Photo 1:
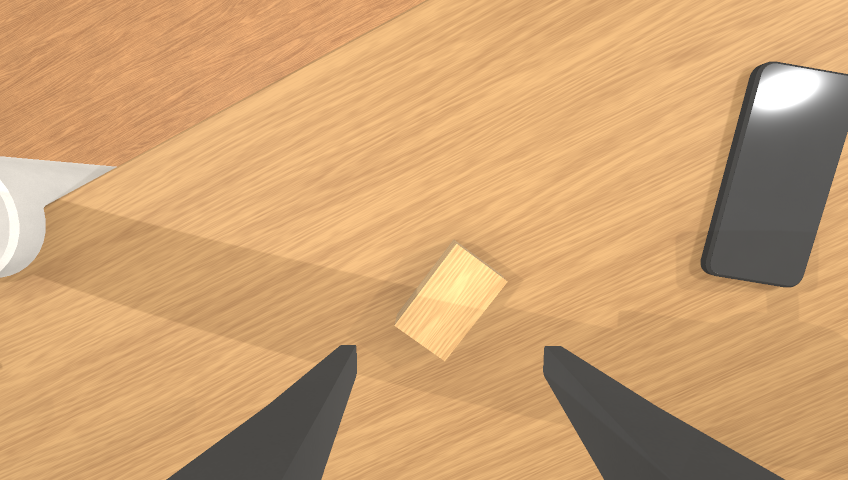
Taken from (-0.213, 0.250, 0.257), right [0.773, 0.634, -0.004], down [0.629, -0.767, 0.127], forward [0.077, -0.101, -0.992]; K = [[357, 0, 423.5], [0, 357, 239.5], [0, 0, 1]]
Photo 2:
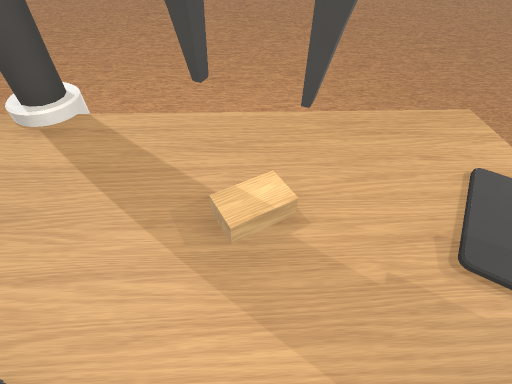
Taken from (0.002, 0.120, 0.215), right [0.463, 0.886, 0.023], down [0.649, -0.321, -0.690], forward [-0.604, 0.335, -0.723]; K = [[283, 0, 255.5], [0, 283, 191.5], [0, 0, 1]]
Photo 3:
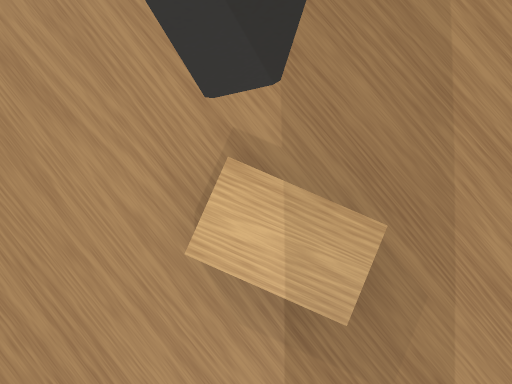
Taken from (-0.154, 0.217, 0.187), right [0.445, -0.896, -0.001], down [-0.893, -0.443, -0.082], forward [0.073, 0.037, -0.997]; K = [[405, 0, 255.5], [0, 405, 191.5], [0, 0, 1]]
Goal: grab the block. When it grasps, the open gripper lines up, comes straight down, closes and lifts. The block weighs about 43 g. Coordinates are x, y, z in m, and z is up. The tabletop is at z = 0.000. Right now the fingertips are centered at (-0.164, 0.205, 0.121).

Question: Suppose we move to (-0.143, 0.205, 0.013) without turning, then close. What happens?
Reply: A finger hits the block on the way in.

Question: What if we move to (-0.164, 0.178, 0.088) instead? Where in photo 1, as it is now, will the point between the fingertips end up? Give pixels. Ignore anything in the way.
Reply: (410, 369)

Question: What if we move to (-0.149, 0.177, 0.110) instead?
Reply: (433, 414)

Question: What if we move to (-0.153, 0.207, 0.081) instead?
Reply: (462, 333)

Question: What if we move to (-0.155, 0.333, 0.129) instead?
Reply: (706, 115)
